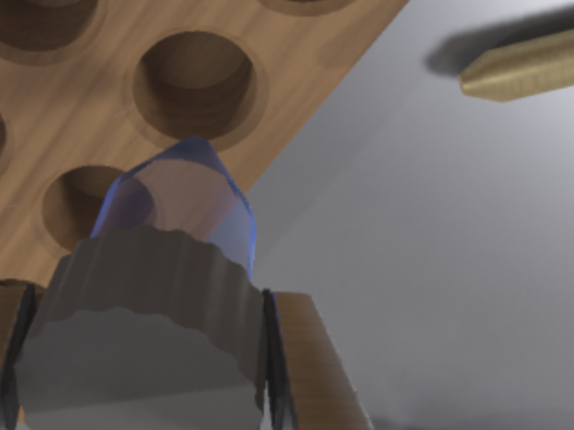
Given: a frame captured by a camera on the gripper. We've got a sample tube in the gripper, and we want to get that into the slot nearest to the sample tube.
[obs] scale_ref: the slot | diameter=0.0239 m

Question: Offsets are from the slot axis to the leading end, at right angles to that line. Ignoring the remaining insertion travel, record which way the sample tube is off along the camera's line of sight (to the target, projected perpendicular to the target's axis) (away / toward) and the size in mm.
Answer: Away, 2.9 mm
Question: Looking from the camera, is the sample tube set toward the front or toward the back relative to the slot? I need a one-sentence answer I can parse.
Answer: It is set toward the back.
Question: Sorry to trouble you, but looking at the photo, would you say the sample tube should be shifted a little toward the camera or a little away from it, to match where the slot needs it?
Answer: toward
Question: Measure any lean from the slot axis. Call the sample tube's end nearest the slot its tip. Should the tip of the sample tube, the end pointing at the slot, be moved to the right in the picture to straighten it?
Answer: No
